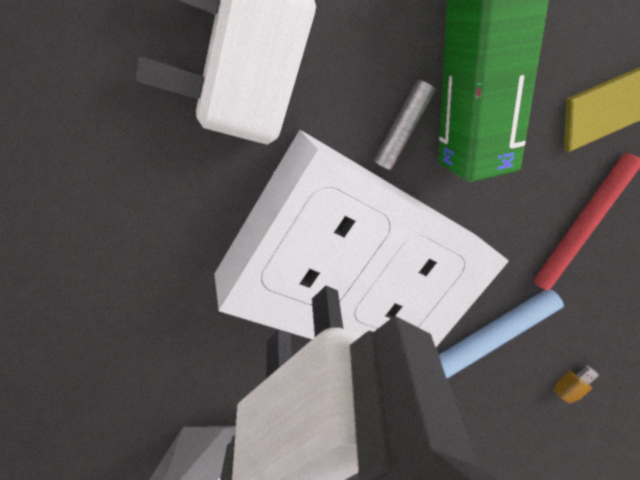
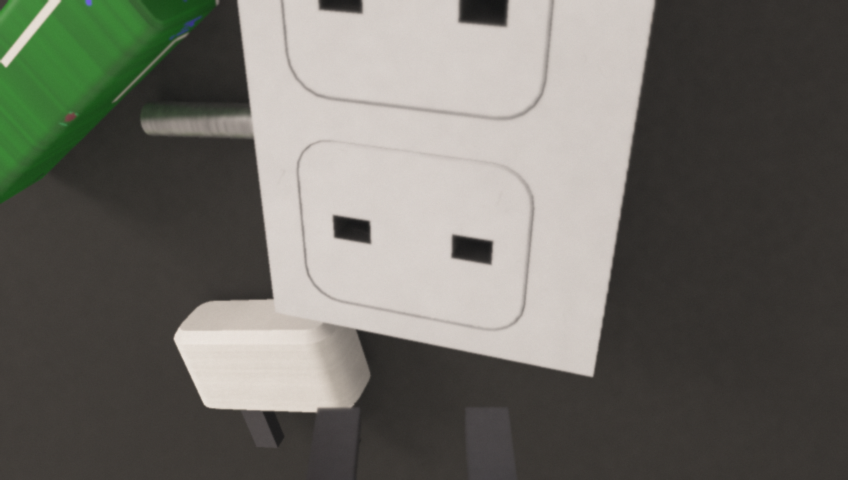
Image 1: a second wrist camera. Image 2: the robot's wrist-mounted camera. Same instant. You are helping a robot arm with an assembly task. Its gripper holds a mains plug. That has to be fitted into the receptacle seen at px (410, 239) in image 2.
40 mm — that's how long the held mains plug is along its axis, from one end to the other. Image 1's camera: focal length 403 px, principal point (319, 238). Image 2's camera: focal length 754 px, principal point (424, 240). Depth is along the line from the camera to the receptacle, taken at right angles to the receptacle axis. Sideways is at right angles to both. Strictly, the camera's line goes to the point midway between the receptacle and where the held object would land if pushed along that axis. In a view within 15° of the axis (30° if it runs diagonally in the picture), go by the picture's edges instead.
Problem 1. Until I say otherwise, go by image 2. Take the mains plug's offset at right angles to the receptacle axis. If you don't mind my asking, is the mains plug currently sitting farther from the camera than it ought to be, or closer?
farther
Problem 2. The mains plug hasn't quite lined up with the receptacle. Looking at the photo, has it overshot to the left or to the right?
It has overshot to the right.
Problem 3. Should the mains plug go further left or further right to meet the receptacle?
left
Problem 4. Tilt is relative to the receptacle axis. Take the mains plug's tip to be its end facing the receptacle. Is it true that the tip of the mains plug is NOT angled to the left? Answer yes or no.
no
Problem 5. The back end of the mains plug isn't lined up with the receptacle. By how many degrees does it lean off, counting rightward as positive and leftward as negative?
+17°
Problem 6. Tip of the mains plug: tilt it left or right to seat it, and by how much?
Right by 17°
